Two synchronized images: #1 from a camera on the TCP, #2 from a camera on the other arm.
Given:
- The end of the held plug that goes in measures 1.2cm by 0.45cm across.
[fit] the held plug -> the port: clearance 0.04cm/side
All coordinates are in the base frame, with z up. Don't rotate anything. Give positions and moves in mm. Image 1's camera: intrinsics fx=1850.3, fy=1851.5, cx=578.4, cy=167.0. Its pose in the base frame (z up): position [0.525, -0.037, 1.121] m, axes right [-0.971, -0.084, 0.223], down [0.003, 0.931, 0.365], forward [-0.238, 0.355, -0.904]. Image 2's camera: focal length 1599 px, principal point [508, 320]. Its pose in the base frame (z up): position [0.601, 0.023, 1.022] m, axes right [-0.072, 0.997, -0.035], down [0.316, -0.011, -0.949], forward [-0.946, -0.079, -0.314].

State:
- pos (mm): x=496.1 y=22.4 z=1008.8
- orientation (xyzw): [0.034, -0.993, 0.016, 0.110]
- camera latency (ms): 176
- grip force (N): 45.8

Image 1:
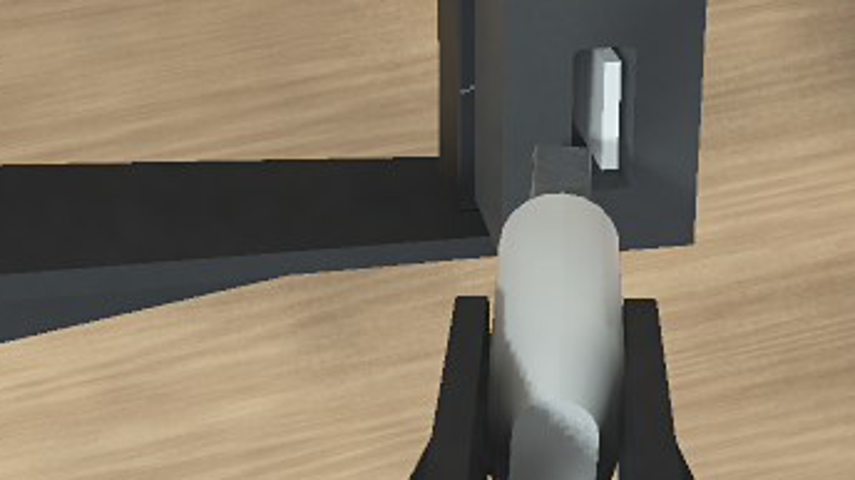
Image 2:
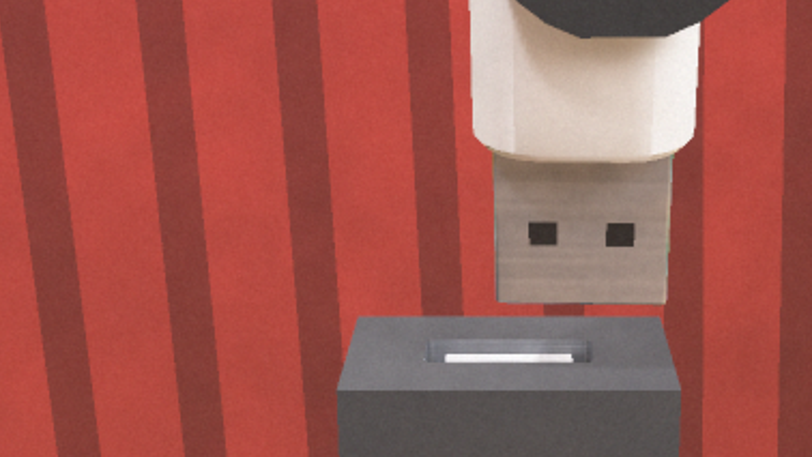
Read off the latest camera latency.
176 ms

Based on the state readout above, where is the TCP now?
x=496.1 y=22.4 z=1008.8

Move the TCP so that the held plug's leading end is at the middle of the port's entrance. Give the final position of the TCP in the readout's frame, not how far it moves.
x=491.4 y=16.7 z=1002.6

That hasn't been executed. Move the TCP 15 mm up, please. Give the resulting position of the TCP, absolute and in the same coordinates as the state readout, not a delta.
x=496.1 y=22.4 z=1023.8
